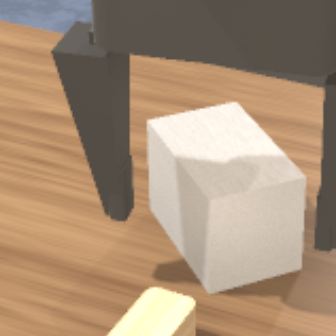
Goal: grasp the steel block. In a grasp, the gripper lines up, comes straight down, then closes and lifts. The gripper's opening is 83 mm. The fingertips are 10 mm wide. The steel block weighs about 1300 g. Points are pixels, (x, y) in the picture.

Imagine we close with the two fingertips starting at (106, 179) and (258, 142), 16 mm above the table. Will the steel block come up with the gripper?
No
